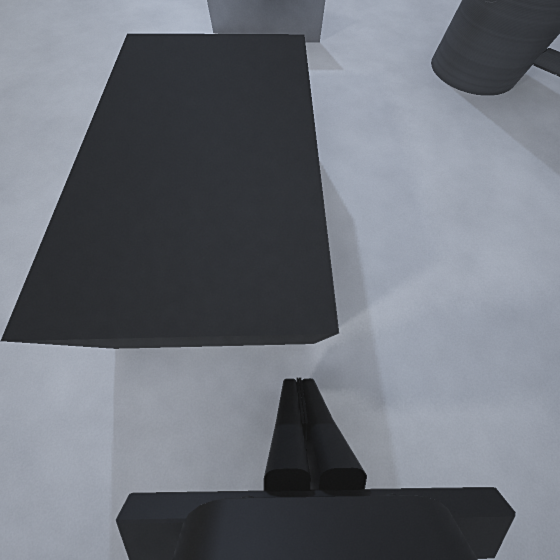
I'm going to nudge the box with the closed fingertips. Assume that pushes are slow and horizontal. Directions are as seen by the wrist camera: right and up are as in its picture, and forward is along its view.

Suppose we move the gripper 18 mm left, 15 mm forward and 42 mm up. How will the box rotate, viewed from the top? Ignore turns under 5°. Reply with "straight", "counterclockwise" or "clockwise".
straight

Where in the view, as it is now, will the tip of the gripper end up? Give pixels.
(262, 298)
